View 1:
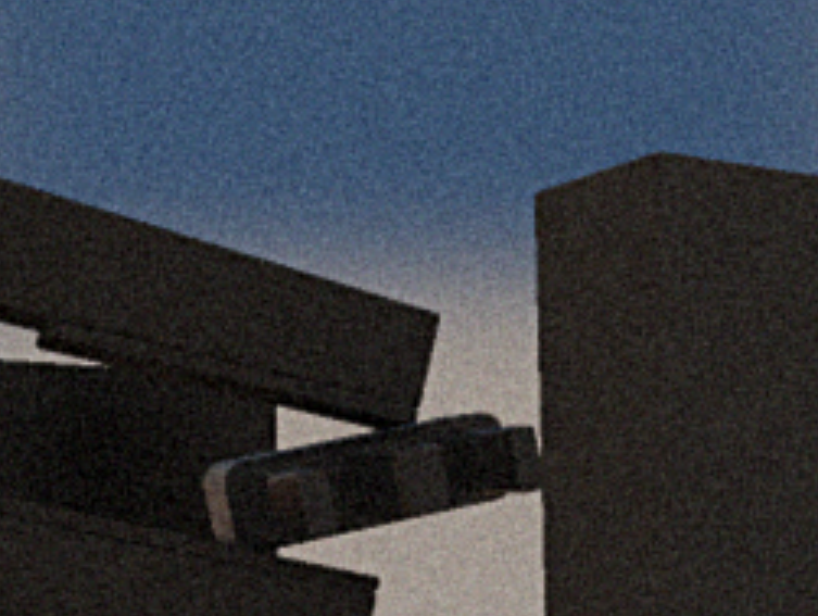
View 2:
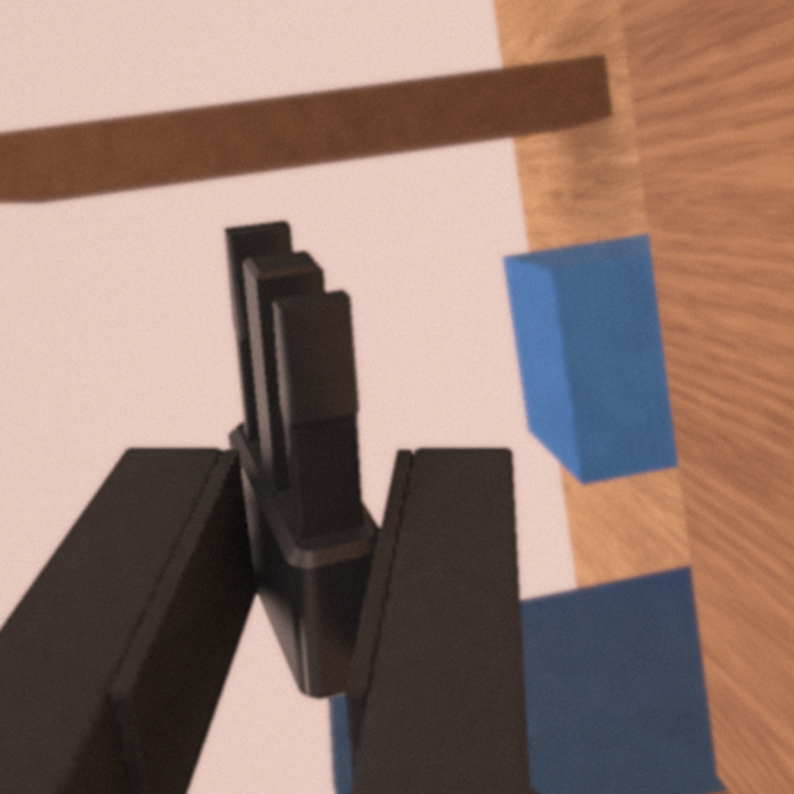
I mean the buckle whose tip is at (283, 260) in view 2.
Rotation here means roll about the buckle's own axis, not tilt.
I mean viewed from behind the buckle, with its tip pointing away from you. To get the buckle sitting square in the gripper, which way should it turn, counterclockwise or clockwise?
Counterclockwise
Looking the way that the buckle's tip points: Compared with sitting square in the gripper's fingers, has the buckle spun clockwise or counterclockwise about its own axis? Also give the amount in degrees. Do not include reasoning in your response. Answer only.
Clockwise, 25.0°
